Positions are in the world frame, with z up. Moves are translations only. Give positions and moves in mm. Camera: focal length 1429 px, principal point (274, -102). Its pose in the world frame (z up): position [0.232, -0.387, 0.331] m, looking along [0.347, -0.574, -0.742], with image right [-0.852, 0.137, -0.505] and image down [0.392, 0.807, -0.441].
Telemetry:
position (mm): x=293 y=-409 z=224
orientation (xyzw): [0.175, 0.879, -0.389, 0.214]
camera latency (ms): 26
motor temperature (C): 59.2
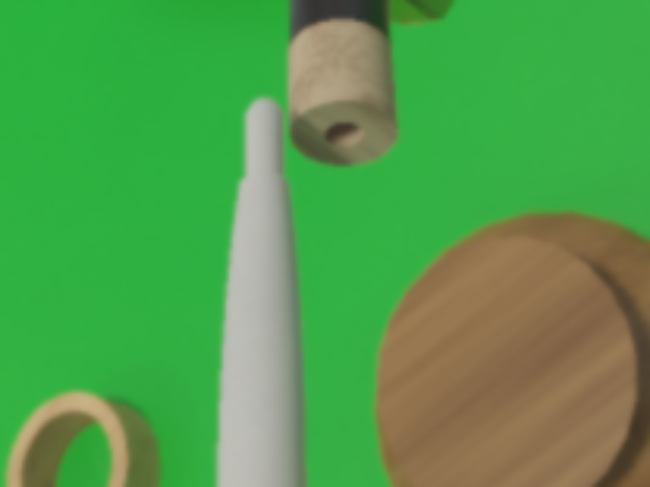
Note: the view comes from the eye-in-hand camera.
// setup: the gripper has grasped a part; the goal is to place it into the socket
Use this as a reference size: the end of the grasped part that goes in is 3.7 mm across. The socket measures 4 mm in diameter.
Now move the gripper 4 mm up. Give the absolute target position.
x=293 y=-409 z=228

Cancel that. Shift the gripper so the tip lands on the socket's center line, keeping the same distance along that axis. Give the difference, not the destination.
x=-4 y=2 z=-8
